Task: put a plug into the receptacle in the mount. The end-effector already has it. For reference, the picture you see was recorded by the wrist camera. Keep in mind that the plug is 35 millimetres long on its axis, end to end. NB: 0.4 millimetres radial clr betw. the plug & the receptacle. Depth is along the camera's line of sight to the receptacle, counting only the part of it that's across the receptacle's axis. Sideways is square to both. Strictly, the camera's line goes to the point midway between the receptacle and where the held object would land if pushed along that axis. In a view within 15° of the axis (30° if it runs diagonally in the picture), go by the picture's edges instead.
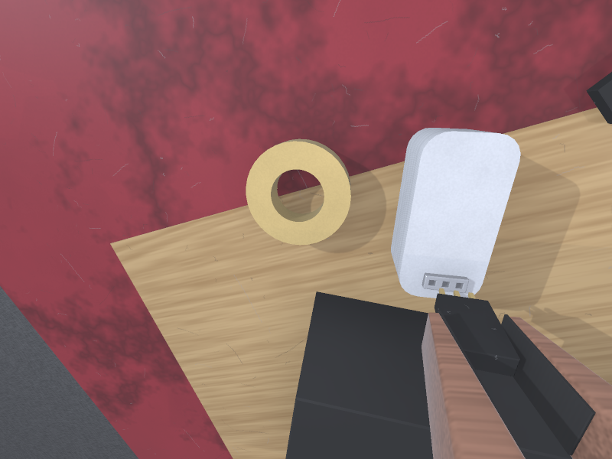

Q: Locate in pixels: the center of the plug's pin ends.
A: (455, 292)
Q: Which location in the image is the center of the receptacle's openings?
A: (446, 284)
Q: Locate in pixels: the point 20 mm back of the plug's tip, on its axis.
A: (469, 326)
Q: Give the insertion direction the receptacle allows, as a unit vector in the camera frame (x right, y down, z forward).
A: [0.14, -0.36, 0.92]
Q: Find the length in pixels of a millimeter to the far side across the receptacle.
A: 2.2
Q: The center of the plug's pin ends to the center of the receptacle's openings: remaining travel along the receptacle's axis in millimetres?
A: 4.2 mm
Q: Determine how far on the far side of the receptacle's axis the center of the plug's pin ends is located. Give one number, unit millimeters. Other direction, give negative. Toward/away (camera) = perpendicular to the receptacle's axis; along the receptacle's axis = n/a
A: 1.6
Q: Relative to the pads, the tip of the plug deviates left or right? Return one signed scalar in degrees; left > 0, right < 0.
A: -11
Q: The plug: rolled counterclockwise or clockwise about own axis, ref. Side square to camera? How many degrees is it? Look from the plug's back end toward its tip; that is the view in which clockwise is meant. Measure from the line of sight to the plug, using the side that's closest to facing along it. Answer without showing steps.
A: 28° clockwise
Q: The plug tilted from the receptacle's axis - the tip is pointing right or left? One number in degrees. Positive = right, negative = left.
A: 5
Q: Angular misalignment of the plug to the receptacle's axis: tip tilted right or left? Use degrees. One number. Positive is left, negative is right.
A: -5
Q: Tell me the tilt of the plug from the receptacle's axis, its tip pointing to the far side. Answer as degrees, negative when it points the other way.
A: 4
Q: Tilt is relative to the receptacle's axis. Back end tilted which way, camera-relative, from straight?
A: Toward the camera.
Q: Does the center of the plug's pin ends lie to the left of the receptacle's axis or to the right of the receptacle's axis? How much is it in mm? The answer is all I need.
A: 1.7 mm right
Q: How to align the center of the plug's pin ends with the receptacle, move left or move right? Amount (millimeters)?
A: 1.7 mm left
